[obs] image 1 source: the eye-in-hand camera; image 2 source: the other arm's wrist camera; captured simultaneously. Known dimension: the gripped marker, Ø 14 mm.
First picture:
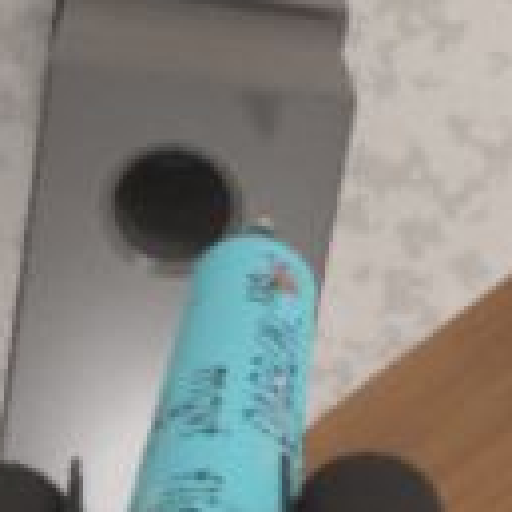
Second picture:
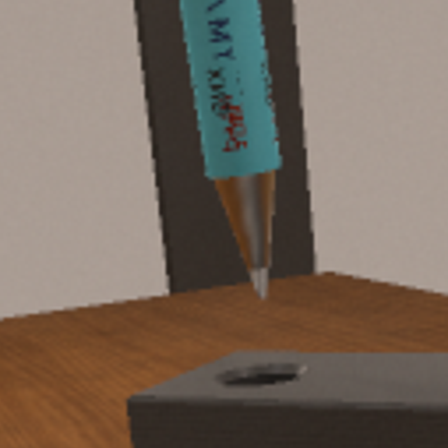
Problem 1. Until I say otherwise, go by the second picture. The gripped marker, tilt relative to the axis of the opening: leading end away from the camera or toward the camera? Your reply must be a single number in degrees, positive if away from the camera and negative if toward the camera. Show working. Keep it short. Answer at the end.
If it were straight, the gripped marker would be seen about 82° from end-on
It's seen about 77° from end-on
Its tail end leans 82 - 77 = 5° toward the camera, so its leading end points away from the camera
So: 5

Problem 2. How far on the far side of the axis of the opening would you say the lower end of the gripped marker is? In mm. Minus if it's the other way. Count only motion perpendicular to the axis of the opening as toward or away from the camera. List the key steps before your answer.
The second picture: leading end at (262, 297), opening at (261, 374)
The first picture: leading end at (264, 224), opening at (172, 210)
Let g be the gap along the axis, d the offset away from the second picture's camera, and s the offset to the right in the second picture
s ≈ 1.7 mm
In the second picture it looks 14.9 mm out along the axis: 0.98 g + 0.2 d = 14.9
In the first picture it looks 11.5 mm across the axis (right is positive): 0.92 d + 0.4 s = 11.5
Solving: g = 12.8 mm, d = 11.8 mm
So: 11.8

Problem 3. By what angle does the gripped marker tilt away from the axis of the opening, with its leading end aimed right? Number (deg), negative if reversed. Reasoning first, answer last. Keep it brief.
Leading end at (262, 297)
50 mm back along its center line: (223, 27)
If it were straight, that would be at (236, 26)
The difference has a component of 12.9 px left
At about 5.5 px/mm, that's 12.9 / 5.5 = 2.3 mm
Its tail end leans asin(2.3 / 50) = 3° that way, so its leading end points right
So: 3
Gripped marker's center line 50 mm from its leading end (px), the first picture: (234, 391)
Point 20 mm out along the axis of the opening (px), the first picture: (169, 265)
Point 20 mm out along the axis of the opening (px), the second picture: (251, 268)
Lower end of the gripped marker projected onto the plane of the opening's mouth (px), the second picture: (269, 361)
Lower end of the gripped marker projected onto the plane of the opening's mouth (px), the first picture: (261, 191)

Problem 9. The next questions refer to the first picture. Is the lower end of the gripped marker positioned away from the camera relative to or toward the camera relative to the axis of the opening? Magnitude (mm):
Toward, 2.4 mm

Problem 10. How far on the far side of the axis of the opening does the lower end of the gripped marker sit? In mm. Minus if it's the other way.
-2.4

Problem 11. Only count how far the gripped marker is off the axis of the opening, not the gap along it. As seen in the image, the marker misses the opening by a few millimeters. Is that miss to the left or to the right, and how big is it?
To the right, 11.7 mm

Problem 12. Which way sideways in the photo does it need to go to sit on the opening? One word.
left

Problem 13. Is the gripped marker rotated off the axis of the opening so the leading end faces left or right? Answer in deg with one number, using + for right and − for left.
5

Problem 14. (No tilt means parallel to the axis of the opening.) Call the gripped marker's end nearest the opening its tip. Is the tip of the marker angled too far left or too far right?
Too far right
